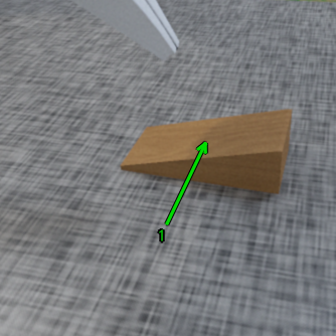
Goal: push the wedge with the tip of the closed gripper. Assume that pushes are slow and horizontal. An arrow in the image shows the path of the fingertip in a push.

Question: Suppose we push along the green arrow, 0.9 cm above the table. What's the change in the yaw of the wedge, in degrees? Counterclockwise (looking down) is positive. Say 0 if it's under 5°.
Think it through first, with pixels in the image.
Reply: The push goes from [167, 223] to [205, 143].
In the image, it goes mostly up.
The center of mass is at [226, 149].
The push's line passes left of the center of mass.
Pushing up, left of the center of mass, turns it clockwise.
Answer: -33
